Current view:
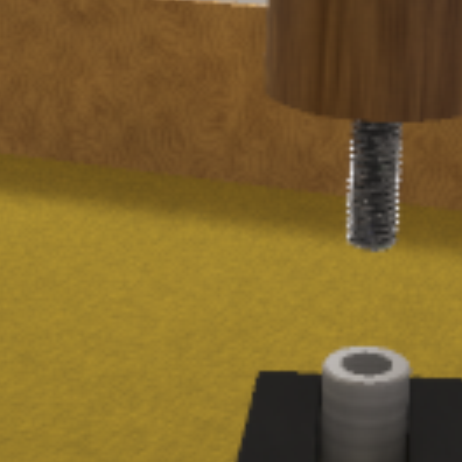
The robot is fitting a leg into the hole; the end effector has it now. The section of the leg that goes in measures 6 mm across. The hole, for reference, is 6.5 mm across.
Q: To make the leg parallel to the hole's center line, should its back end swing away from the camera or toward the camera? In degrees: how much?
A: 0°
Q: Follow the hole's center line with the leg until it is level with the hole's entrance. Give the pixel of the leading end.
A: (365,375)
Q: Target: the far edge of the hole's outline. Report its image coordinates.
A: (367,352)
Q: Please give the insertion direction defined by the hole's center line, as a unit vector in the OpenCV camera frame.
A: [-0.05, 0.95, 0.31]
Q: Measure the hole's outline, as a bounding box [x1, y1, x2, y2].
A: [340, 352, 392, 375]
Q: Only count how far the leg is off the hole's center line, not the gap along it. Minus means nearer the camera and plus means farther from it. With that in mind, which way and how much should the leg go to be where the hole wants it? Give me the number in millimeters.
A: +3.1 mm
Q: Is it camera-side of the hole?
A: Yes.
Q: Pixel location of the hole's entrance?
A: (366,363)
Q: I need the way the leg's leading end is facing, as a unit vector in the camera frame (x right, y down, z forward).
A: [-0.05, 0.95, 0.31]
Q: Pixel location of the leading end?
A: (371,242)
